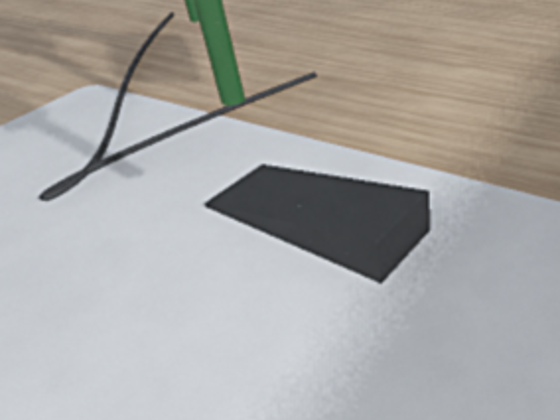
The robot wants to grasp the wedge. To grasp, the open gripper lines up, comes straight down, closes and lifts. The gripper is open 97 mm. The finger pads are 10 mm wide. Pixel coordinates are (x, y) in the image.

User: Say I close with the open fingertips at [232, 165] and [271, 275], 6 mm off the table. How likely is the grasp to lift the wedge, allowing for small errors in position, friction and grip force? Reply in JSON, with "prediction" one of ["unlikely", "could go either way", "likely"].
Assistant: {"prediction": "unlikely"}
